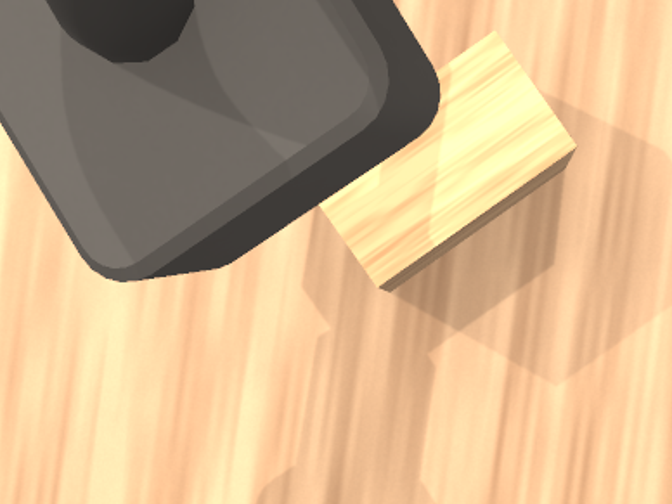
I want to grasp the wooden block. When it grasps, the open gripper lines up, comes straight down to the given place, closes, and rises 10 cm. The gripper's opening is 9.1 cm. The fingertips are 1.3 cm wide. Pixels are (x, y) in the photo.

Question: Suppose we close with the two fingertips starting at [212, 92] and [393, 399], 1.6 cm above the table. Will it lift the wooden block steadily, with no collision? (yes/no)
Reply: no
